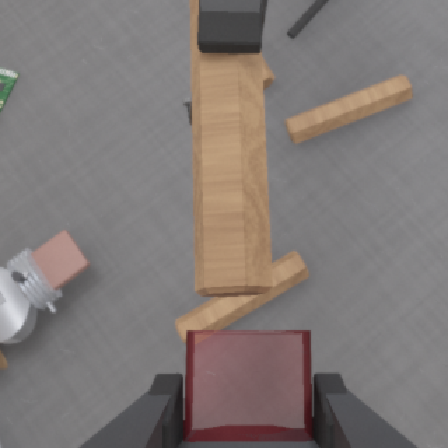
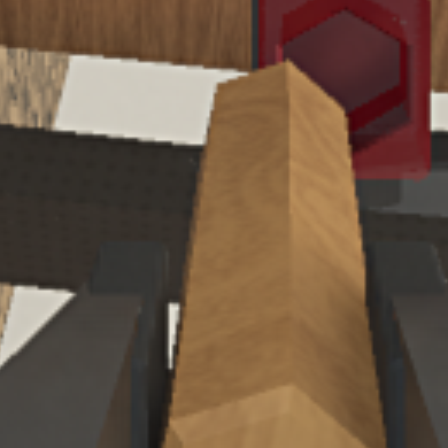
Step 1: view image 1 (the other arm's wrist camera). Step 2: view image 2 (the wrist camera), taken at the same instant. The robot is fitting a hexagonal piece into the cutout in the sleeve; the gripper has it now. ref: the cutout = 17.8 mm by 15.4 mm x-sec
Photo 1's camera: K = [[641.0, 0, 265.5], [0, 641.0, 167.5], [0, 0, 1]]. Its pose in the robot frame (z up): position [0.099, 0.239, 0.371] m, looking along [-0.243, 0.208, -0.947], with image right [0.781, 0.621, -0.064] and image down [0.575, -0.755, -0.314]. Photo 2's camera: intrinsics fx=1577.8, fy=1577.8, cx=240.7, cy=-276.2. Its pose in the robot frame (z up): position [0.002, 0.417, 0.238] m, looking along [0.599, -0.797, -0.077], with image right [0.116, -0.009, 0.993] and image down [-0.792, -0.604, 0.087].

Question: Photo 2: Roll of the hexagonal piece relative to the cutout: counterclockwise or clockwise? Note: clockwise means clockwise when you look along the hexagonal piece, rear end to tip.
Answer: clockwise
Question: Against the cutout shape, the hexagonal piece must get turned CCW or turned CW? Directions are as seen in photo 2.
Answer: CCW
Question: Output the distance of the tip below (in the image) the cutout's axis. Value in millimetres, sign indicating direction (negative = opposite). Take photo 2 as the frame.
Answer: 3
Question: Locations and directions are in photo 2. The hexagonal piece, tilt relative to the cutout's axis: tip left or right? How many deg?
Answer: left, 1 deg
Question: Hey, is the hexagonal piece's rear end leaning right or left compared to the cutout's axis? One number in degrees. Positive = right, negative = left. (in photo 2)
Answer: 1
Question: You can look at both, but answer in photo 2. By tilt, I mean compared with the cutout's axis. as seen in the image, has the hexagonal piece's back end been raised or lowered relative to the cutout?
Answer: it's been lowered.
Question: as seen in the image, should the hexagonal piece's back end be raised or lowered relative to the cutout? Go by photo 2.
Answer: it should be raised.
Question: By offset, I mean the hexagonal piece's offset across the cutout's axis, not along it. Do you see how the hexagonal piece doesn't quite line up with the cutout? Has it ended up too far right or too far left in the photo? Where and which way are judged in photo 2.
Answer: It's ended up too far left.
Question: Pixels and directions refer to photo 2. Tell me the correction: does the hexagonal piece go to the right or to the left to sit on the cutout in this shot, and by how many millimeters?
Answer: To the right, 8 millimeters
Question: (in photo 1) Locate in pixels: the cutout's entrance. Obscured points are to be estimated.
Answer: (248, 332)
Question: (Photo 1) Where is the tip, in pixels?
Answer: (233, 294)
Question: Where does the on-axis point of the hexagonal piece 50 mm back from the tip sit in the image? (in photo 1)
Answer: (226, 80)
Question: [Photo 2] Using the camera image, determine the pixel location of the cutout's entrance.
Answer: (344, 84)
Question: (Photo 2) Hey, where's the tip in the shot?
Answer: (272, 129)
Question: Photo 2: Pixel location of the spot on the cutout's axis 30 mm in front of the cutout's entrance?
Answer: (351, 158)
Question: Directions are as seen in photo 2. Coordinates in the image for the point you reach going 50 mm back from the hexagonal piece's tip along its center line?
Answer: (269, 321)
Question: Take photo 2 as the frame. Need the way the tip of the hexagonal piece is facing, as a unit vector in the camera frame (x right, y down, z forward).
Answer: [0.03, -0.07, 1.00]
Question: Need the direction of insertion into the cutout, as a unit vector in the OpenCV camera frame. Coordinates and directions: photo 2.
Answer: [0.04, -0.02, 1.00]
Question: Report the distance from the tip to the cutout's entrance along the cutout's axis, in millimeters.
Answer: 8 mm
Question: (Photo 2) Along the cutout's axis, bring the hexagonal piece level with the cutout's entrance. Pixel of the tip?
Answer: (274, 110)
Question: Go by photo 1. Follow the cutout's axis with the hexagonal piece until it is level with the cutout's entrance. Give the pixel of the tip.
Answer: (233, 333)
